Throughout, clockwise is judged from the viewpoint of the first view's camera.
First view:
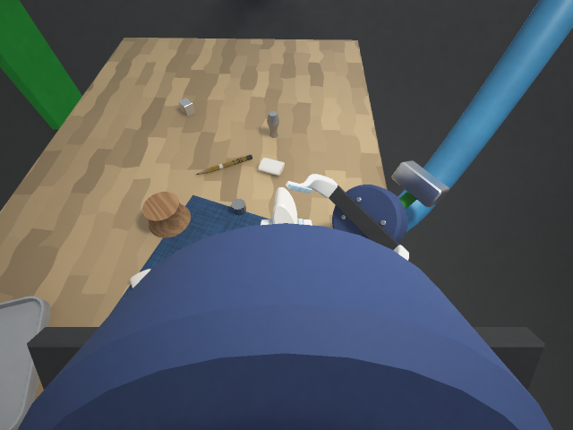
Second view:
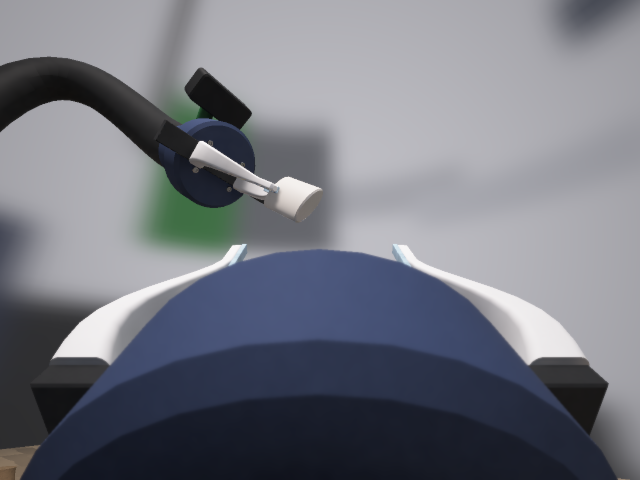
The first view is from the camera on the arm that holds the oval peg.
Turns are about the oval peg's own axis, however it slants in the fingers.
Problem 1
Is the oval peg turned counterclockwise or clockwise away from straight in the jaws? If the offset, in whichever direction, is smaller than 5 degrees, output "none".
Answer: Counterclockwise
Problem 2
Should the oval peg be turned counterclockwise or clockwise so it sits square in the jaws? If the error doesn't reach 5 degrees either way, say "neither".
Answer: Clockwise
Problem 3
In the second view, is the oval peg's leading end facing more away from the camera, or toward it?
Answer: Toward
